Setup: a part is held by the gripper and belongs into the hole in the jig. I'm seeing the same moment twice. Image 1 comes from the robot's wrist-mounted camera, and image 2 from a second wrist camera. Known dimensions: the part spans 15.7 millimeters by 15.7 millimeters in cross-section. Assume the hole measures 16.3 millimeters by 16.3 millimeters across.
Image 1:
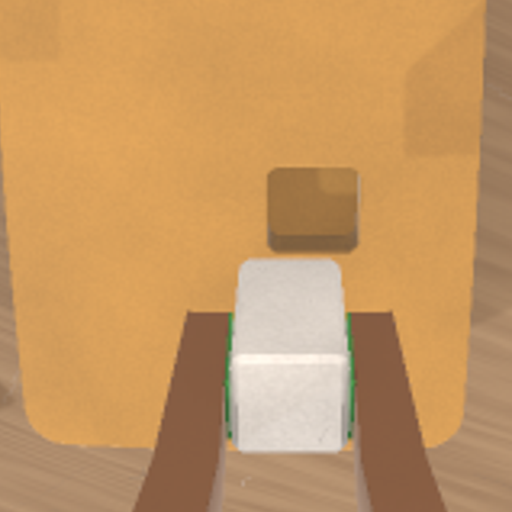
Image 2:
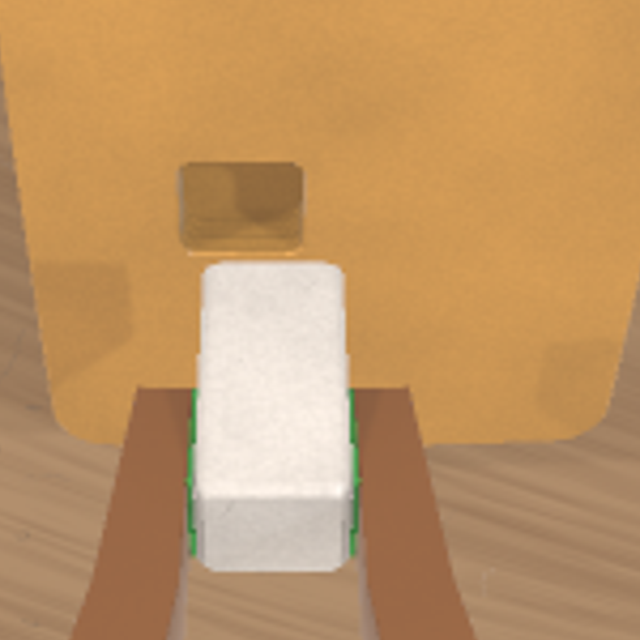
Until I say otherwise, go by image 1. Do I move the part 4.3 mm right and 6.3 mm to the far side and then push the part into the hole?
Not yet. That move goes the wrong way. Shift the part 4.3 mm right and 6.3 mm to the near side. Then push it straight in.
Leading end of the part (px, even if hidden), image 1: (289, 301)
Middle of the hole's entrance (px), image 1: (313, 211)
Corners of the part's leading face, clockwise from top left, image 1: (245, 262), (333, 262), (332, 338), (246, 338)
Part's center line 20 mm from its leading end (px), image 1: (289, 362)
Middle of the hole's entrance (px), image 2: (241, 210)
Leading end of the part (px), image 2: (273, 304)
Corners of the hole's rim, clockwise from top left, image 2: (176, 163), (304, 163), (303, 254), (181, 253)
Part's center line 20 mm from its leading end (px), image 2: (273, 440)
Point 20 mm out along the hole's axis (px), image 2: (238, 323)
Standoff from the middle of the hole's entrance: 22.8 mm
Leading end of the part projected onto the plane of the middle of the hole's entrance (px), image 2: (273, 173)
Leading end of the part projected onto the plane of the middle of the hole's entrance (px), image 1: (289, 244)
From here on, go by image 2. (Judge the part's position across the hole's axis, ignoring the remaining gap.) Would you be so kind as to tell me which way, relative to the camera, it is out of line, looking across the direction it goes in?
Toward the camera
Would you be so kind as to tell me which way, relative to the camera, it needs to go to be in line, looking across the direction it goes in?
Away from the camera
